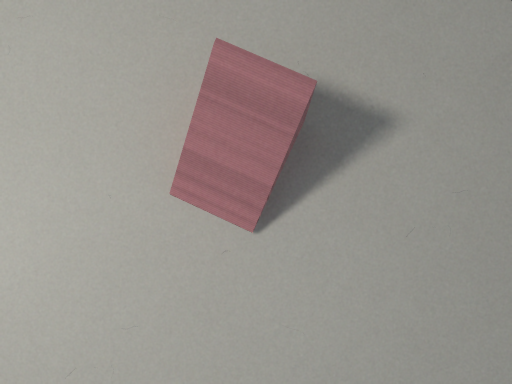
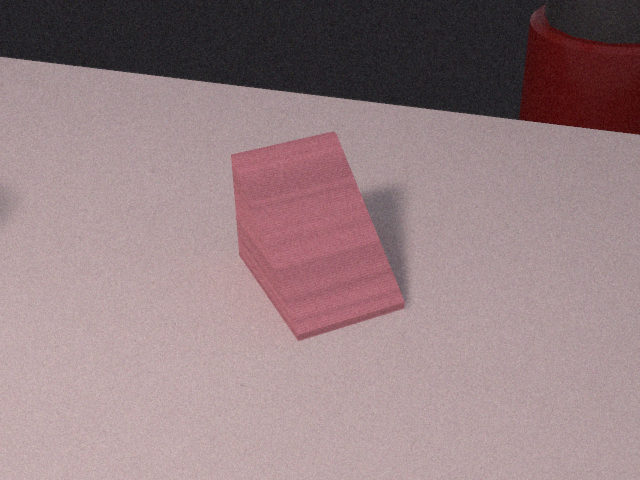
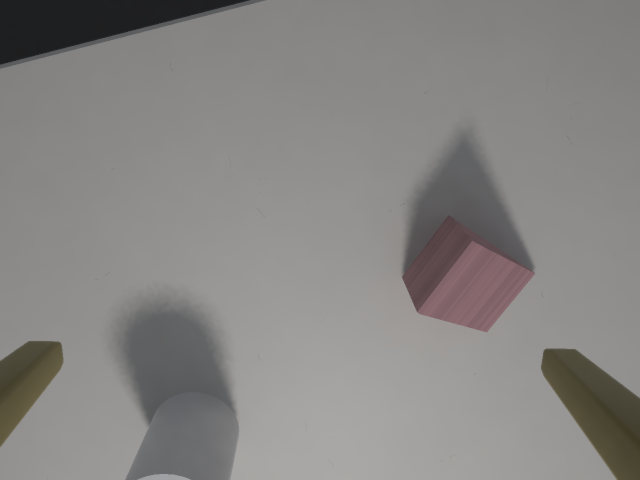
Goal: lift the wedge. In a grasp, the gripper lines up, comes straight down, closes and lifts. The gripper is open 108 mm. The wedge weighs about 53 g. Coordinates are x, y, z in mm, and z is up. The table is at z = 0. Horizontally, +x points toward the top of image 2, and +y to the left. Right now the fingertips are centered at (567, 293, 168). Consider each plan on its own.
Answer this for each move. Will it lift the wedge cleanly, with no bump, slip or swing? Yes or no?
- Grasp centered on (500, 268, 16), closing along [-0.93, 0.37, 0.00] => No
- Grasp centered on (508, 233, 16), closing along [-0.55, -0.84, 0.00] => No
